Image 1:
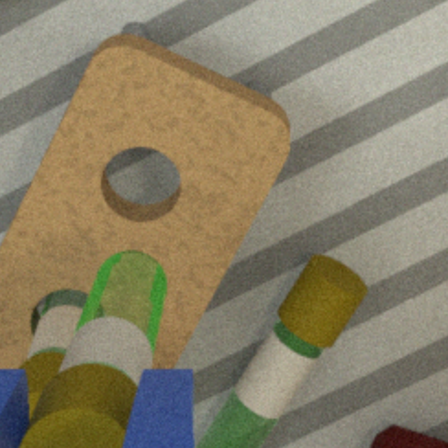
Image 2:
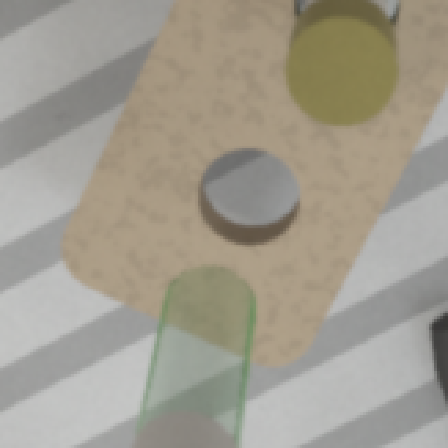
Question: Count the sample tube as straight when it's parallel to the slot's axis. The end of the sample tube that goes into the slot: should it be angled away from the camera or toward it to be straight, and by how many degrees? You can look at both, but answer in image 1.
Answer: Toward the camera, 8°
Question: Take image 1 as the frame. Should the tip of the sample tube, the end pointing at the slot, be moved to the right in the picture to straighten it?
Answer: No
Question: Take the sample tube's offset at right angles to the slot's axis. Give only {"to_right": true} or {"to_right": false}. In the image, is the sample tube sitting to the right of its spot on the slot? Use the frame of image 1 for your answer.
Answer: {"to_right": true}
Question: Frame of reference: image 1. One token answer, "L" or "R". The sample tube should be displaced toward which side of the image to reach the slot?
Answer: L
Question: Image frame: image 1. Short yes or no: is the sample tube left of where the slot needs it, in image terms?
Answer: No
